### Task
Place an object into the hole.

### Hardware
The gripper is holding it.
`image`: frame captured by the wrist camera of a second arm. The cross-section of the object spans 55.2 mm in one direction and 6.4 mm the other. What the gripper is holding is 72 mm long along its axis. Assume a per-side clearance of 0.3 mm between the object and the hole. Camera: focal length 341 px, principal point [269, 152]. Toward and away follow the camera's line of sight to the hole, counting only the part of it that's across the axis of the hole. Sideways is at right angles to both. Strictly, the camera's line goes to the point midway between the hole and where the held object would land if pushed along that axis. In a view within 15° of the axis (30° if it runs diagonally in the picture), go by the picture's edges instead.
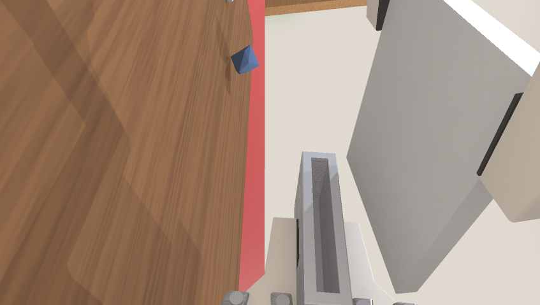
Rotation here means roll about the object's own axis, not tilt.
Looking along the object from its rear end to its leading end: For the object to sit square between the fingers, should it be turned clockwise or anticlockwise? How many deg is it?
0°
